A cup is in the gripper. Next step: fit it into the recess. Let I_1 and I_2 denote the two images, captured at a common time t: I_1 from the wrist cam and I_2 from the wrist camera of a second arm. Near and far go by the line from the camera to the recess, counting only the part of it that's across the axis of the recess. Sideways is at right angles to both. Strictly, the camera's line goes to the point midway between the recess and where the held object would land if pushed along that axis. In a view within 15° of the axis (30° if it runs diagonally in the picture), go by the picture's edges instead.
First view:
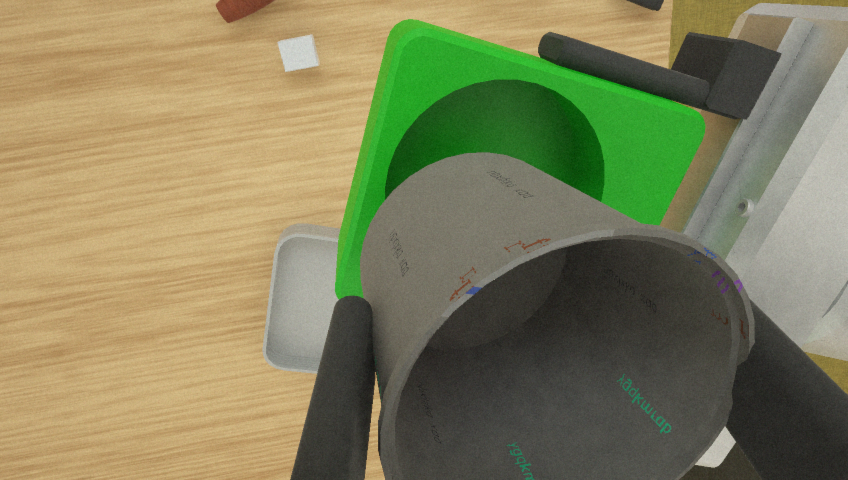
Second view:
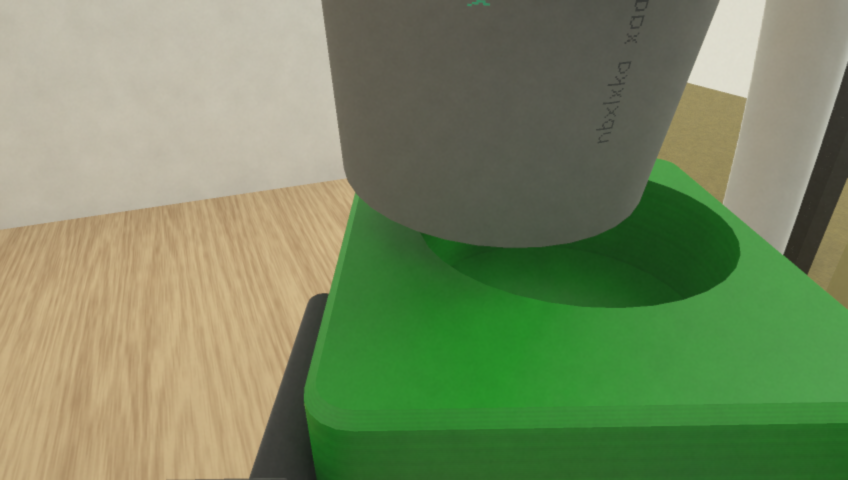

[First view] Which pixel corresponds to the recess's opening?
(496, 194)
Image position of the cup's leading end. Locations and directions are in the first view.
(469, 259)
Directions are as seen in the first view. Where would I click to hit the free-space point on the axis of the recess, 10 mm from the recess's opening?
(506, 209)
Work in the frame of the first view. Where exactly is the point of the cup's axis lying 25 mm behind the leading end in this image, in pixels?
(509, 315)
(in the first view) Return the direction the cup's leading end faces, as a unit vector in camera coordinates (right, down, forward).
[-0.25, -0.42, 0.88]
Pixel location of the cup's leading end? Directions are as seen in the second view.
(490, 160)
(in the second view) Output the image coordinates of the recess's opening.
(569, 219)
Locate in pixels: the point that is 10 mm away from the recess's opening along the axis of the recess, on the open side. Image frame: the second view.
(576, 167)
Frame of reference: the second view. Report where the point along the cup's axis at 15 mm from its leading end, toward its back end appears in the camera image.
(500, 78)
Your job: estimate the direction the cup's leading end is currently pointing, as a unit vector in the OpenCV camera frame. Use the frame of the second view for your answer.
[-0.03, 0.81, 0.59]
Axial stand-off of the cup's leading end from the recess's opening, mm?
9.8 mm
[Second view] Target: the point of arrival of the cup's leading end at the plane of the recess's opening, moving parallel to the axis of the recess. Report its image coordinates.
(488, 209)
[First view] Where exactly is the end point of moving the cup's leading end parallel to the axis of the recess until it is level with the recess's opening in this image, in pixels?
(462, 241)
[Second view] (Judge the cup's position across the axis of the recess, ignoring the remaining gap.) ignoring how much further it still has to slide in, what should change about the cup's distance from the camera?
make it closer
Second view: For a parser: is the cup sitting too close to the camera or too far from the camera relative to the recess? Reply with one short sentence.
It is too far from the camera.
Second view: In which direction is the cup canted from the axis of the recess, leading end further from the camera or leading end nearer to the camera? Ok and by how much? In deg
7° further
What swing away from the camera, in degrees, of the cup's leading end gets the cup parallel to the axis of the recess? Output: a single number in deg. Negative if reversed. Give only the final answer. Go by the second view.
-7
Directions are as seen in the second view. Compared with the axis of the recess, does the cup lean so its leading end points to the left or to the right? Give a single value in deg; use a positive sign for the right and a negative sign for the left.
-4
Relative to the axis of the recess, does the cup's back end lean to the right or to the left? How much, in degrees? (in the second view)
4° right
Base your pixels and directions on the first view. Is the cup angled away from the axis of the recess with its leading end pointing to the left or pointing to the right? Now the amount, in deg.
7° left
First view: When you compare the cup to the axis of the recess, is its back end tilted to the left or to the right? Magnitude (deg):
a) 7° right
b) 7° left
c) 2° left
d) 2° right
a
